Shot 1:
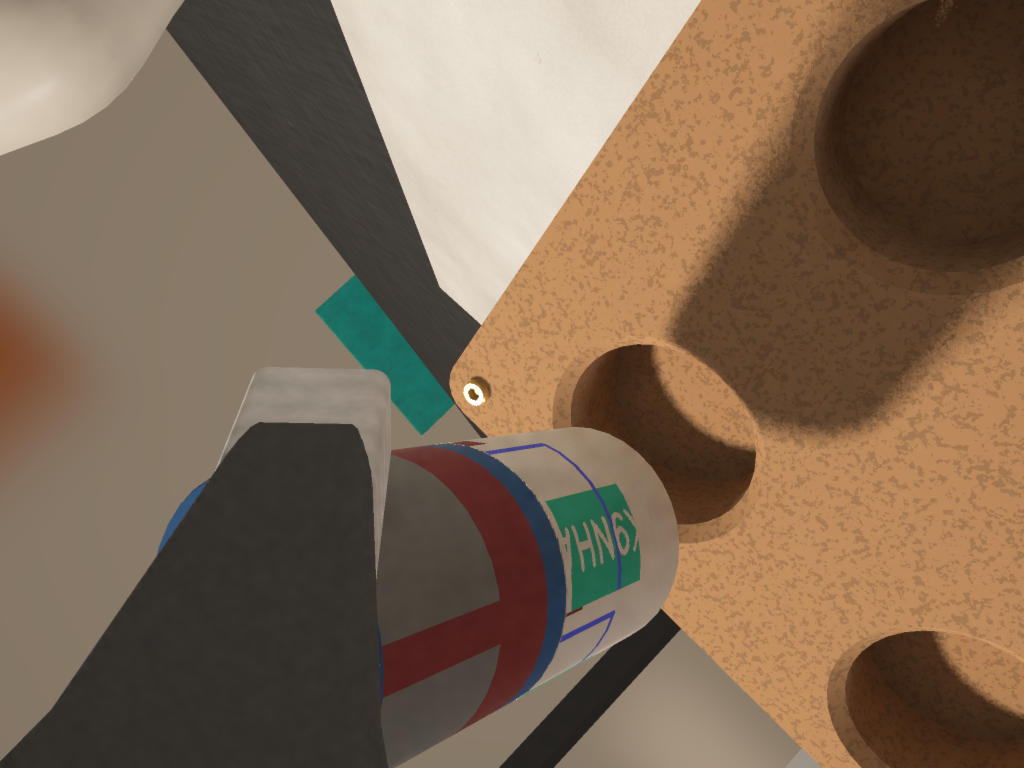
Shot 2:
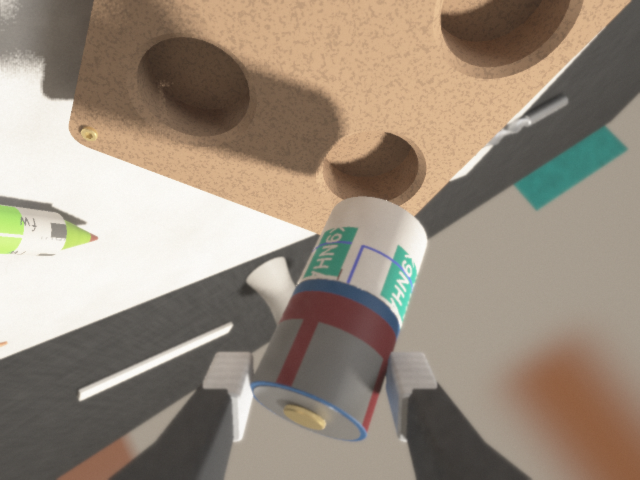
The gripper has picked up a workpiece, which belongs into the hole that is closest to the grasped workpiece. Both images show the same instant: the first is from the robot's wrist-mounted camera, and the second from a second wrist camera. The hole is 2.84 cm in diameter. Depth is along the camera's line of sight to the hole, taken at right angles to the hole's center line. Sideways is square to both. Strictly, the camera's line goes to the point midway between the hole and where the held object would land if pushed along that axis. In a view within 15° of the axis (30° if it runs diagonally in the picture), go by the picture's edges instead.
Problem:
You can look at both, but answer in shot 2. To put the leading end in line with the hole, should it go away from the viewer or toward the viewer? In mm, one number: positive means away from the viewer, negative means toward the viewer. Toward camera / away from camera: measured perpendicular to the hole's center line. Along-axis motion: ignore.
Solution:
1.3

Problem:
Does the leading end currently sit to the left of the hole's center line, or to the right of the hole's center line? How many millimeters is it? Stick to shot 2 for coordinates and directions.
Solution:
right, 0.3 mm

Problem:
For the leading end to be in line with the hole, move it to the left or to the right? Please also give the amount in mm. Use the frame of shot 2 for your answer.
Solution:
left, 0.3 mm

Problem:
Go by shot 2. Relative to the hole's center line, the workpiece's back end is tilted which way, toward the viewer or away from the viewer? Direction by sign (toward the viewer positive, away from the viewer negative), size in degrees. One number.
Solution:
-2

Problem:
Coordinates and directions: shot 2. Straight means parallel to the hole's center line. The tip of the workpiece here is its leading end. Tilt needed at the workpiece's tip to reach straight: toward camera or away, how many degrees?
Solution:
Away, 2°
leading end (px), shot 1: (580, 534)
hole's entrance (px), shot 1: (652, 443)
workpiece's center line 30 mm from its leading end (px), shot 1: (420, 586)
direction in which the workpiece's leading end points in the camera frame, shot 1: [0.56, -0.03, 0.83]
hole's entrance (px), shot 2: (370, 175)
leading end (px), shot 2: (377, 230)
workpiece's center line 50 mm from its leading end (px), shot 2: (305, 414)
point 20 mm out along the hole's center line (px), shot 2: (375, 224)
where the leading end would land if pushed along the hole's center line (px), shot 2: (371, 171)
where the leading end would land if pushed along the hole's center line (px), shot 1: (661, 447)
